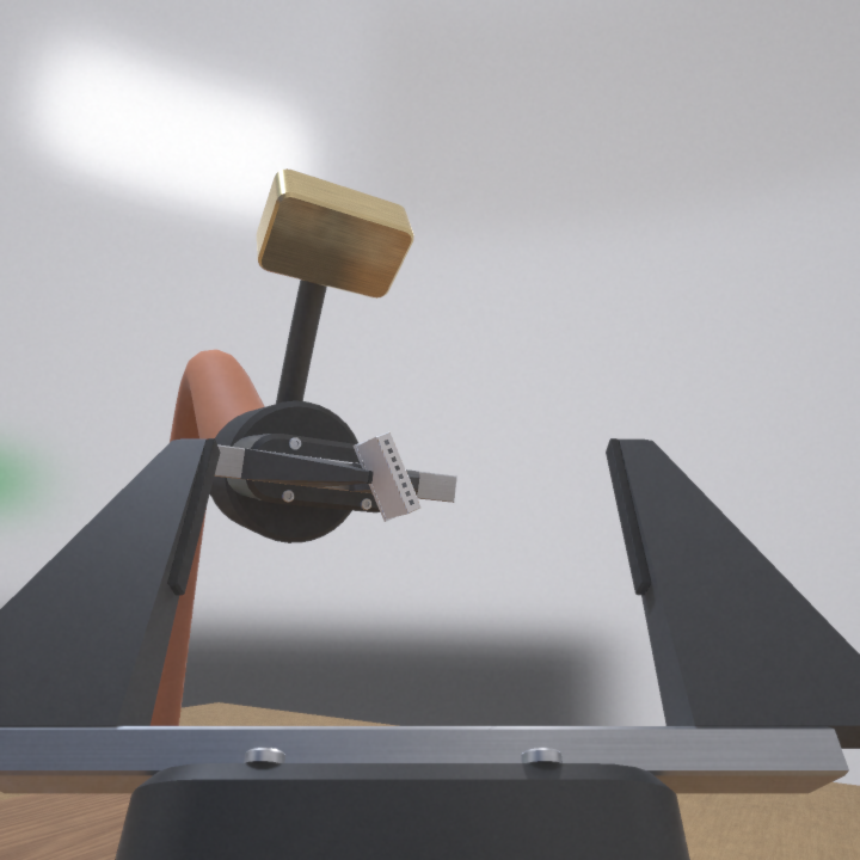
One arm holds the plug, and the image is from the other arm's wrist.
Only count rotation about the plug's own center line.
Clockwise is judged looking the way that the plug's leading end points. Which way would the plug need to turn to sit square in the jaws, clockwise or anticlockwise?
anticlockwise

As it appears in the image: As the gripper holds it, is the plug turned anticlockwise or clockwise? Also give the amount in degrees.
28 degrees anticlockwise

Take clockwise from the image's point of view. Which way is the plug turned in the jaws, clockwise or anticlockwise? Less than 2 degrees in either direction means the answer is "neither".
anticlockwise

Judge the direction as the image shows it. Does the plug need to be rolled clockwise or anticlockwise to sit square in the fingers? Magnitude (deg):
28 degrees clockwise
